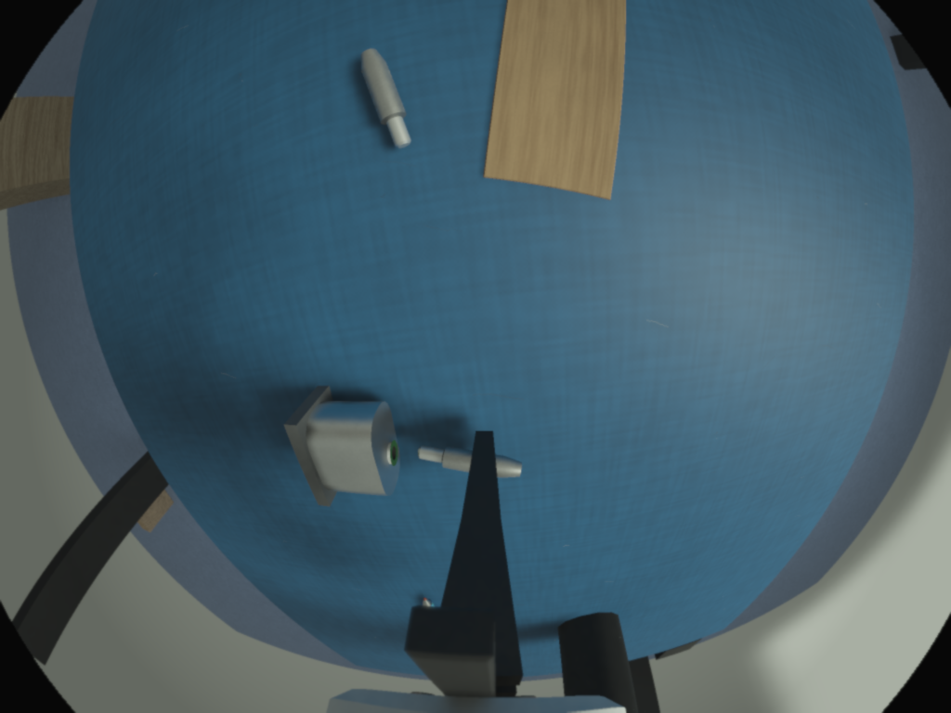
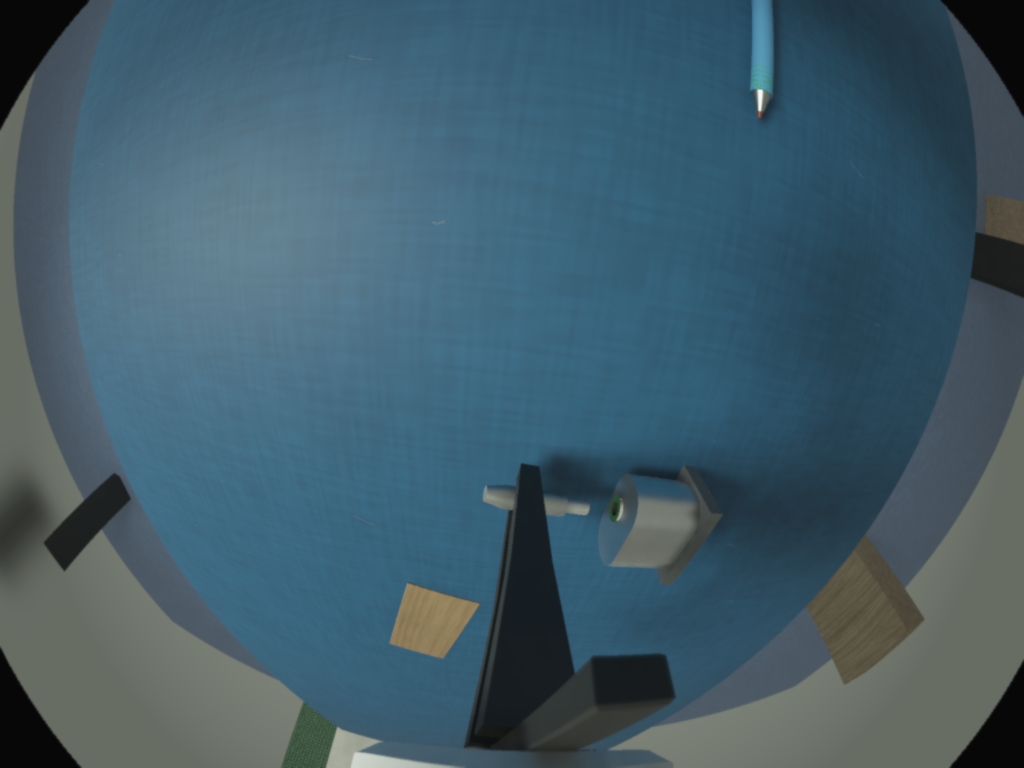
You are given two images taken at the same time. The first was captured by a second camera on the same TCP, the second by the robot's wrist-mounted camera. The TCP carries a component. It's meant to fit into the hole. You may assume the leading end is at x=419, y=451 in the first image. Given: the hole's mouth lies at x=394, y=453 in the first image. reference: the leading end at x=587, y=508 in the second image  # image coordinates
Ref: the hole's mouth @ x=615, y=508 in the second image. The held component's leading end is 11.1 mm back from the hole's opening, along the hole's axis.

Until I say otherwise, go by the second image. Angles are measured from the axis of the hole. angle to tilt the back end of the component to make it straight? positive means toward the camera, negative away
-11°
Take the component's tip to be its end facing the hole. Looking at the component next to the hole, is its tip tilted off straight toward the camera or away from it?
Its tip is tilted off away from the camera.
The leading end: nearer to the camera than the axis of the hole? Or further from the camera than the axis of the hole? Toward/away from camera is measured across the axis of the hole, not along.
further
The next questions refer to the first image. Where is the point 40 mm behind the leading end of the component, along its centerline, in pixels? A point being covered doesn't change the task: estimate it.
x=517, y=469
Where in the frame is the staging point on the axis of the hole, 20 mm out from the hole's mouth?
x=441, y=454
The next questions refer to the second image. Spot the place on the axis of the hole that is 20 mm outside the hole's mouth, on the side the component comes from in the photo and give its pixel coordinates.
x=567, y=502
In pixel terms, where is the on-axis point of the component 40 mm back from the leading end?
x=488, y=494
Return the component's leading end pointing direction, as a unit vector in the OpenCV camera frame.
[0.95, 0.23, 0.23]
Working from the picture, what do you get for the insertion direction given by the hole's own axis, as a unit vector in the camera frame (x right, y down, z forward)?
[0.98, 0.20, 0.05]
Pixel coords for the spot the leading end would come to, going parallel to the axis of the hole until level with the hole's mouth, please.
x=613, y=511
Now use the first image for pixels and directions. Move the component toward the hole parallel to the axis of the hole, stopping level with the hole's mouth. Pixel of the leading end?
x=393, y=450
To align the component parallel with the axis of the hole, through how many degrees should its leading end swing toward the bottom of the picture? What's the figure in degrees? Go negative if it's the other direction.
10
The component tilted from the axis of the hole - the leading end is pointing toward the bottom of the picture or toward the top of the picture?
up
